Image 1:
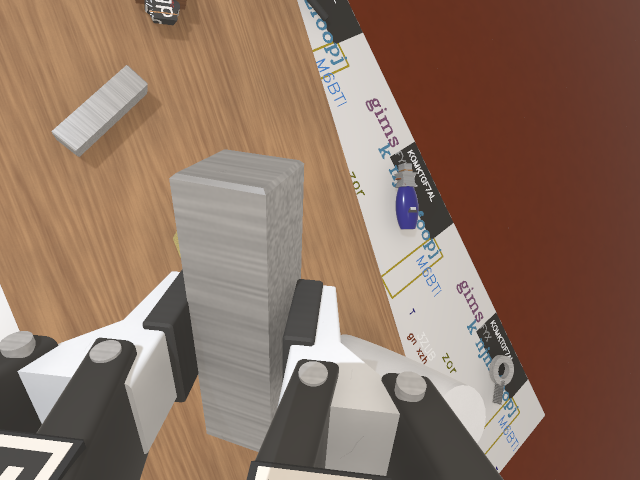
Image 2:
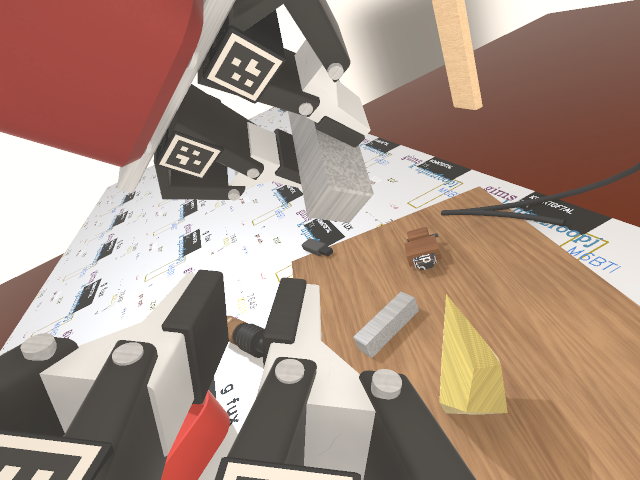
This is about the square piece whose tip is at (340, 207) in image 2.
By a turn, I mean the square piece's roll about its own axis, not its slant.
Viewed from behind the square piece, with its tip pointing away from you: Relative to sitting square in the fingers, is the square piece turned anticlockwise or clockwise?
clockwise
